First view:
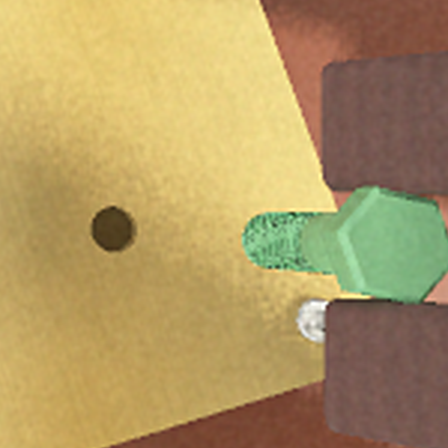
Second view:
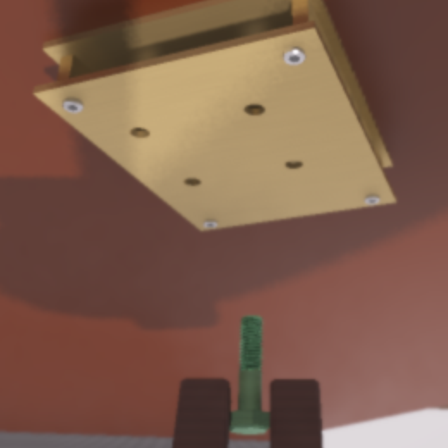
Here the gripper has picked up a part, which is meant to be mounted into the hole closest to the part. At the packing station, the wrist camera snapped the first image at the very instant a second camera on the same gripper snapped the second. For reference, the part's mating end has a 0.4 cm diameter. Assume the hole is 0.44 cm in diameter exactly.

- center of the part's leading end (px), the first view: [268, 240]
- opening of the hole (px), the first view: [114, 229]
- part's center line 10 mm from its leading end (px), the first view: [334, 243]
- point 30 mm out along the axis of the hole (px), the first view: [210, 237]
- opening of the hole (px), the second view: [254, 109]
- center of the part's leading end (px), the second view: [251, 318]
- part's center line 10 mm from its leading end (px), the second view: [250, 377]
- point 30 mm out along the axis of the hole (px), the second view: [253, 247]
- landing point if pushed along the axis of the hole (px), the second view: [254, 109]
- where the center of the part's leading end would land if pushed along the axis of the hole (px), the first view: [113, 228]
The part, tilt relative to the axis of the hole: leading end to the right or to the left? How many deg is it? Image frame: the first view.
4° left
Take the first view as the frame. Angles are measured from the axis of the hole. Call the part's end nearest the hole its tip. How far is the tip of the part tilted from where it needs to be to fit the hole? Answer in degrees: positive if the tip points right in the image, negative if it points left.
-4°
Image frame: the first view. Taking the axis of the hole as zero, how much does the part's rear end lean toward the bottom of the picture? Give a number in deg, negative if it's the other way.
-1
